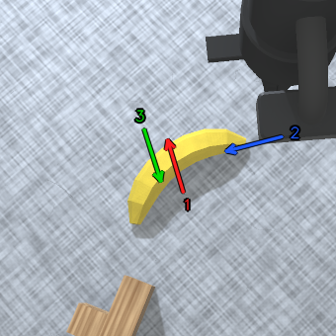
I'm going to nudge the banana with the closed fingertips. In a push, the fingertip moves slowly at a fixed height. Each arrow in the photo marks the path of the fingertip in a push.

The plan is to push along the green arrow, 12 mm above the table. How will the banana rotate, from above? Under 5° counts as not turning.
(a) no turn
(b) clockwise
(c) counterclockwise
c
